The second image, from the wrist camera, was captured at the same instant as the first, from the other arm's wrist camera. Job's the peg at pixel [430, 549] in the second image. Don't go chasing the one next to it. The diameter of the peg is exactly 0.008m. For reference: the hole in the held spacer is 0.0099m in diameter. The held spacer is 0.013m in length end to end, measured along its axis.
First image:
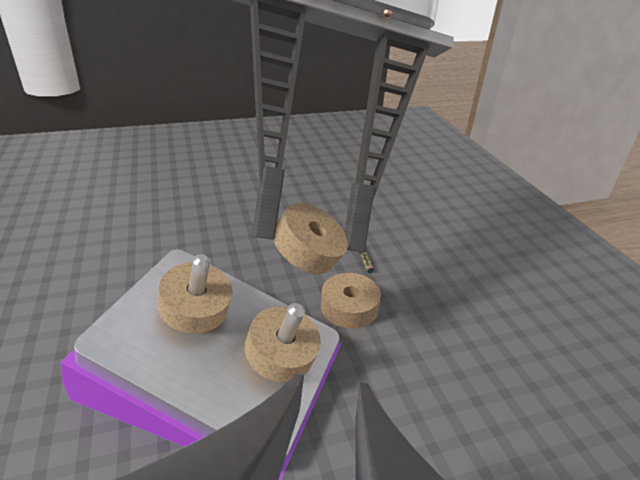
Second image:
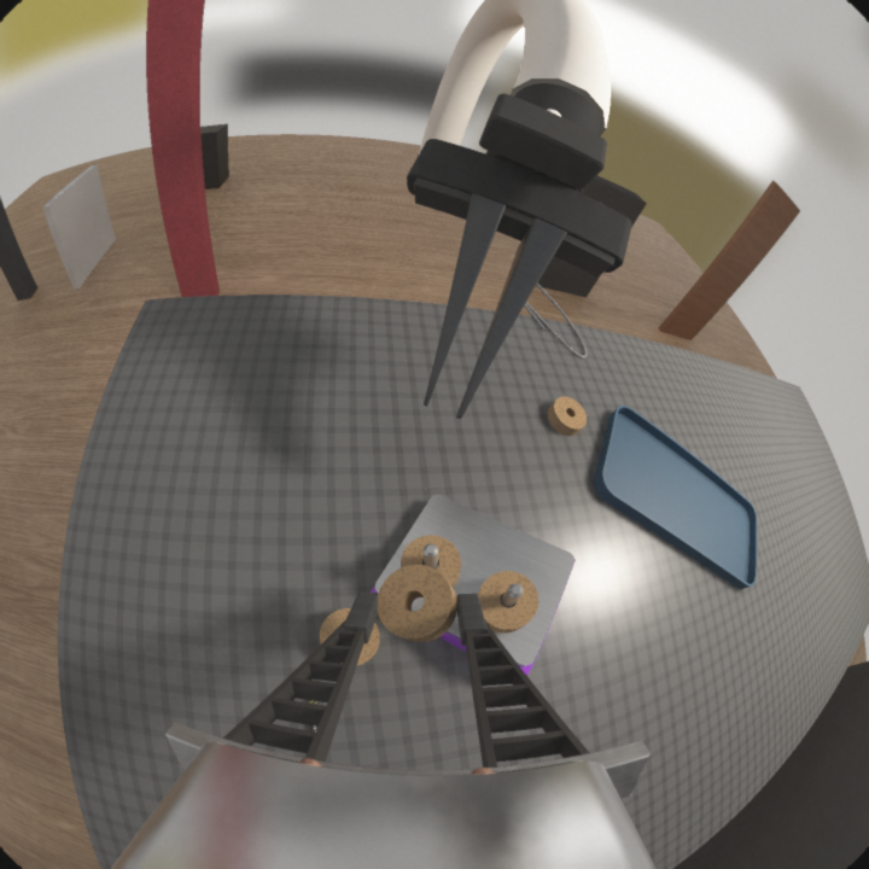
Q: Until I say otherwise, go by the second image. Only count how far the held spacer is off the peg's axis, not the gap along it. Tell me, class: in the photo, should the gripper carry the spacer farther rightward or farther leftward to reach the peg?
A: It should carry it farther rightward.

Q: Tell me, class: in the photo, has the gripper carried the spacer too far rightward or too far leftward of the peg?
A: It has carried it too far leftward.

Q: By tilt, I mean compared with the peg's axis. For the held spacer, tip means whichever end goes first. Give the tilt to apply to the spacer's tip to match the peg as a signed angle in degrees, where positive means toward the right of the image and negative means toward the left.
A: -14°

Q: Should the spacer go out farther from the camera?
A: Yes
